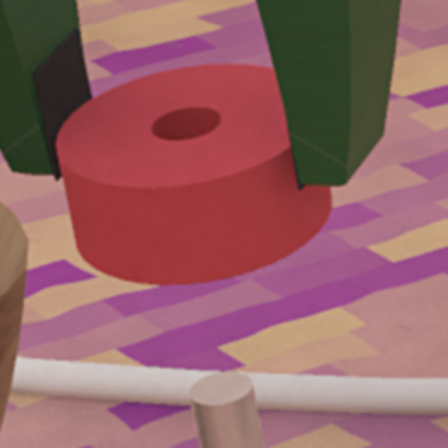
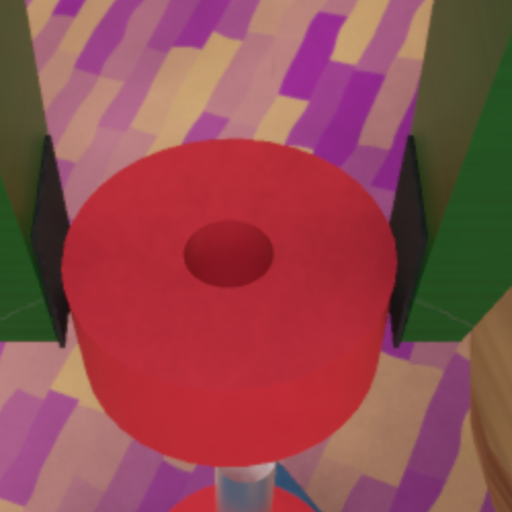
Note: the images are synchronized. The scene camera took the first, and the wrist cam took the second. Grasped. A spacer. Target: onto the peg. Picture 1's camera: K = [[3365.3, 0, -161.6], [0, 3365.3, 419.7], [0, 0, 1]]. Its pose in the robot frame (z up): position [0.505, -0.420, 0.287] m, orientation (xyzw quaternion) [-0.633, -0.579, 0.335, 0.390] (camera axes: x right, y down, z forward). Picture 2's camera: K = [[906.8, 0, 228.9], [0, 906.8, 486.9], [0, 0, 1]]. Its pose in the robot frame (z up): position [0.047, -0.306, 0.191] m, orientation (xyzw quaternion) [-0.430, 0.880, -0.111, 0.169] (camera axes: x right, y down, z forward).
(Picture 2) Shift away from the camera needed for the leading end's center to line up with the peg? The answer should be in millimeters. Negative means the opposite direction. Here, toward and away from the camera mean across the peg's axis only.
0.1

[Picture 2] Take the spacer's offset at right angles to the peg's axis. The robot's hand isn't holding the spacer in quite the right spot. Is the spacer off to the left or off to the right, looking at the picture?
It's off to the left.

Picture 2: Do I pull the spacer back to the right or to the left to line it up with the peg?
right

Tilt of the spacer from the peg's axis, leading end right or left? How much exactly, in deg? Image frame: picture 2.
1° right
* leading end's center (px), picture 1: (203, 220)
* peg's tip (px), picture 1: (220, 388)
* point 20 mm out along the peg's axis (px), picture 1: (196, 262)
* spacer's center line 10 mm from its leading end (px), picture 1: (191, 155)
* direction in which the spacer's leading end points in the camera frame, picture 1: [0.21, 0.84, 0.50]
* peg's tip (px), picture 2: (245, 455)
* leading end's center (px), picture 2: (231, 341)
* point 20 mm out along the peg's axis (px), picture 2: (248, 374)
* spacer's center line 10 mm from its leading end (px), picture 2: (229, 284)
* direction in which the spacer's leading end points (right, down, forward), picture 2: [0.02, 0.49, 0.87]
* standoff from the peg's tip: 26.5 mm
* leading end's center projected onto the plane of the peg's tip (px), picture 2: (230, 456)
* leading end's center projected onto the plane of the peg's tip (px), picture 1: (235, 389)
